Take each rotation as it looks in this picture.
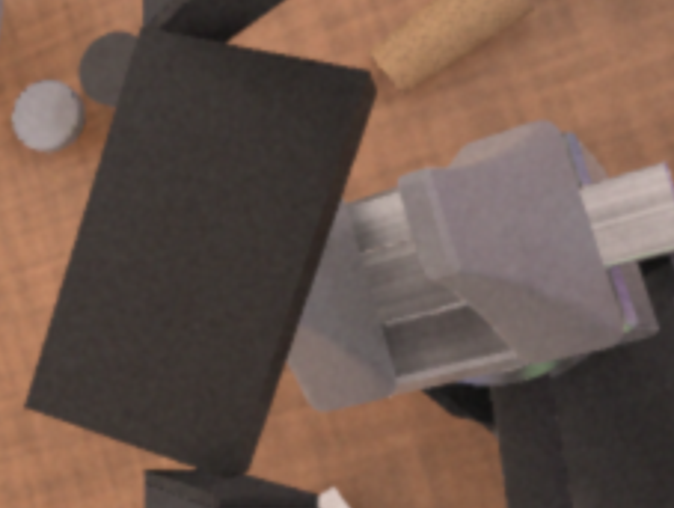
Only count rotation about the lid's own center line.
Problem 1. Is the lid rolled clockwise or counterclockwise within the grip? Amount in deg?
18° clockwise
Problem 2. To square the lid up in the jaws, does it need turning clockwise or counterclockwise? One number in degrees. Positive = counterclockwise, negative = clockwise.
18
